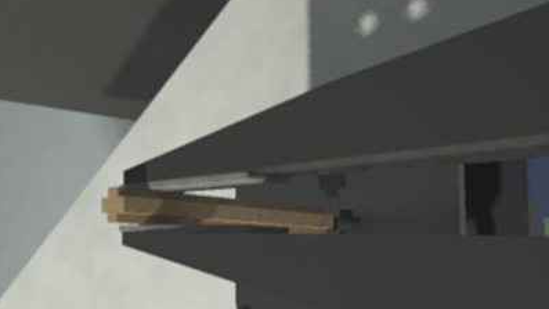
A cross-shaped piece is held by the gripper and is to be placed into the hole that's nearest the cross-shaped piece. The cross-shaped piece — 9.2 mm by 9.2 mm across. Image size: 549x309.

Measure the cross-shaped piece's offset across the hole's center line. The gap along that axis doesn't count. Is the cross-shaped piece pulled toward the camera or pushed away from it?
pushed
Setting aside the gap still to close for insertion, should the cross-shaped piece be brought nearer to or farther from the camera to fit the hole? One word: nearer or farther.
nearer
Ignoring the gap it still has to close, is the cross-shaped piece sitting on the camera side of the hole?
No
